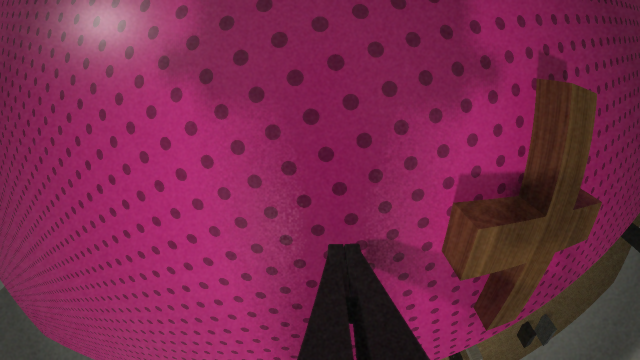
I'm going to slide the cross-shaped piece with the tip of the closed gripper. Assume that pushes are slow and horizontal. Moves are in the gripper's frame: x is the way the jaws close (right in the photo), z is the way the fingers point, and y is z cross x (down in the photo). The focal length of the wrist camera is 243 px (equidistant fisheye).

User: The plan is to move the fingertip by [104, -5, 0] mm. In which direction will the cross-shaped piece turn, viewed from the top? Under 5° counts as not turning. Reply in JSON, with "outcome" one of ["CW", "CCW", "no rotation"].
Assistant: {"outcome": "no rotation"}
